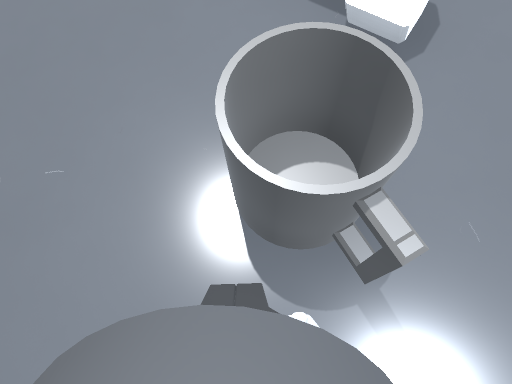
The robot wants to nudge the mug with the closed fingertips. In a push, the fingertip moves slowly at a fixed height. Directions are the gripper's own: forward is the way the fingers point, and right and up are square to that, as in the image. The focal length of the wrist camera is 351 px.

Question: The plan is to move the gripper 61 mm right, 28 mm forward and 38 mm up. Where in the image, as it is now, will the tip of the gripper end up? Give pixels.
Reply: (382, 173)

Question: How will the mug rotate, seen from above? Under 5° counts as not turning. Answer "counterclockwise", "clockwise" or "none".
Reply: counterclockwise
